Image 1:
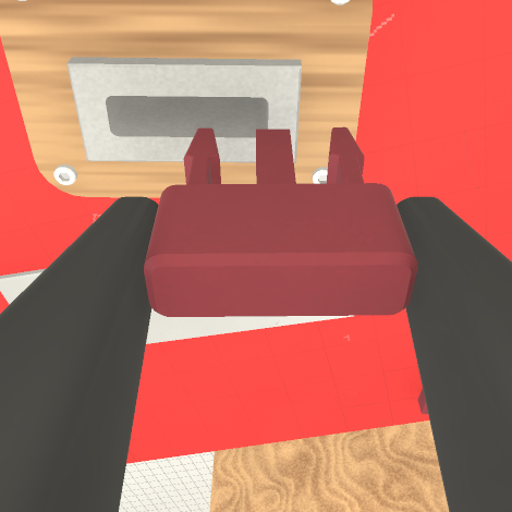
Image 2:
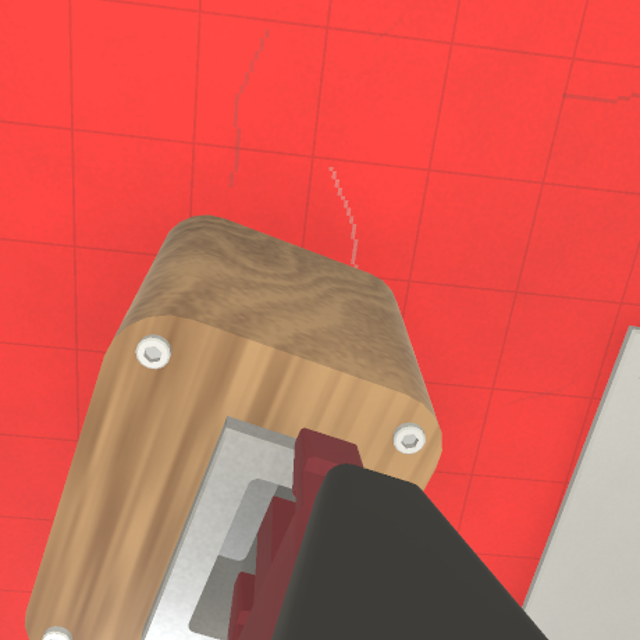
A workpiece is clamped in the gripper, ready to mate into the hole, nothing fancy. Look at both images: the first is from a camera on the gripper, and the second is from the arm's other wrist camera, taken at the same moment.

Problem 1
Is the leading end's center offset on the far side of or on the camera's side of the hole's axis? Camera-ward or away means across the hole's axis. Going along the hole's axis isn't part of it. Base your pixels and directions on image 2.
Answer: camera's side
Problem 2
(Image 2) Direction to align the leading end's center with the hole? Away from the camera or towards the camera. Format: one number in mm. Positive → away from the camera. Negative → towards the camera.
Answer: 13.5
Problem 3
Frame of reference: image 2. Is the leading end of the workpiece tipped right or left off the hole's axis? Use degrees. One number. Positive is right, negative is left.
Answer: -0.2
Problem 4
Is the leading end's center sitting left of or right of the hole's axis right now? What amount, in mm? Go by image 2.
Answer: 6.0 mm right
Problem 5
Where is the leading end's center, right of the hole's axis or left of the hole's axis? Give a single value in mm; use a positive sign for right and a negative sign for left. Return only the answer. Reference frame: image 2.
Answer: 6.0
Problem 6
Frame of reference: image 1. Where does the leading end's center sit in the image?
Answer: [272, 146]
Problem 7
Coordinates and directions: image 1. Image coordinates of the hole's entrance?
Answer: [188, 117]
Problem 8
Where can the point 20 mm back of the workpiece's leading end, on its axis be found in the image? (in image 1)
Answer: [276, 217]
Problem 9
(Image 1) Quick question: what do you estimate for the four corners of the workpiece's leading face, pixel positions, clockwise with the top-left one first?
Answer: [196, 127], [348, 127], [344, 164], [199, 165]
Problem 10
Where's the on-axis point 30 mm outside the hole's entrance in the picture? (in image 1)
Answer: [163, 218]
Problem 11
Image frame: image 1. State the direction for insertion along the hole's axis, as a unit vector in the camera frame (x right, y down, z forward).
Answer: [0.00, -0.61, 0.80]
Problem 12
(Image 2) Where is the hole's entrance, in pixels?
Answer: [243, 565]
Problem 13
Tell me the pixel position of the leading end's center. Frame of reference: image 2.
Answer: [293, 519]
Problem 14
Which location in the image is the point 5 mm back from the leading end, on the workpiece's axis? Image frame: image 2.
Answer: [293, 545]
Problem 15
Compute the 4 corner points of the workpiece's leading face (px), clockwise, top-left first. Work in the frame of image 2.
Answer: [301, 426], [358, 445], [285, 601], [232, 587]
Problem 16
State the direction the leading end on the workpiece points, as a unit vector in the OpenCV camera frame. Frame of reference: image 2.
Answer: [-0.03, -0.43, 0.90]
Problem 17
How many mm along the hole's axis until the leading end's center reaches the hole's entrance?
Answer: 7.5 mm
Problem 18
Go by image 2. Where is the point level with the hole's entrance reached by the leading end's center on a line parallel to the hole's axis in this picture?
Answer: [293, 484]
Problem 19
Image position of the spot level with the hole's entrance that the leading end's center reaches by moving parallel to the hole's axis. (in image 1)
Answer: [271, 126]
